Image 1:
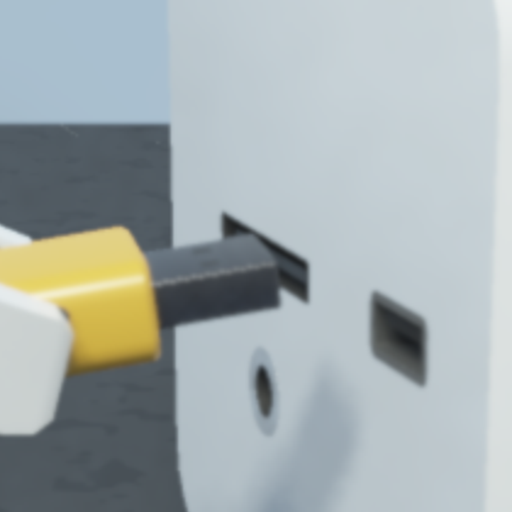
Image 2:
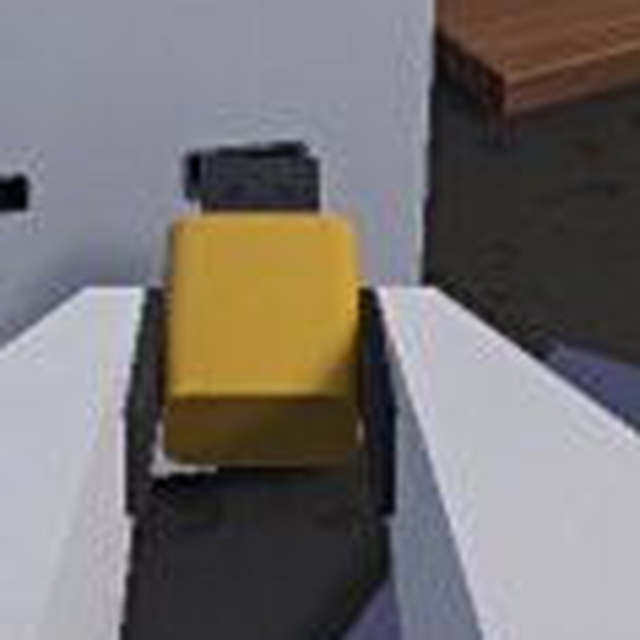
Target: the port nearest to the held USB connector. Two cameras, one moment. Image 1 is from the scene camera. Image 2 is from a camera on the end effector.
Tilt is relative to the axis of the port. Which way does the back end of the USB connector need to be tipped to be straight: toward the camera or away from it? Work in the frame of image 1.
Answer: The back end needs to be tipped toward the camera.

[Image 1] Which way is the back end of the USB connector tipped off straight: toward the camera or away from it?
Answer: The back end is tipped away from the camera.

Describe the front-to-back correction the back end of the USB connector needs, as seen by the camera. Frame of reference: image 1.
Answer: Leaning toward the camera

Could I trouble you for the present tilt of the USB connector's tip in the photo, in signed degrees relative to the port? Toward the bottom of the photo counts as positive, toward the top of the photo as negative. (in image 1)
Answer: -4°

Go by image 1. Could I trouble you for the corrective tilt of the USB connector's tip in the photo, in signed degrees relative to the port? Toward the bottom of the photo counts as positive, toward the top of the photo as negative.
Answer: +4°

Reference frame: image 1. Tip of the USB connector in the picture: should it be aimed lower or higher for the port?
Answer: lower

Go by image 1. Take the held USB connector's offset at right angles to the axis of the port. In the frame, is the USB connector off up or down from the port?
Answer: up

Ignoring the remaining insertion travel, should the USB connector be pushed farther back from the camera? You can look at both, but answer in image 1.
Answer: Yes.

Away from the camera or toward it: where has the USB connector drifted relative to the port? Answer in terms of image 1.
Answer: Toward it

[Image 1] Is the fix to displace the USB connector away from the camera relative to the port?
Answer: Yes
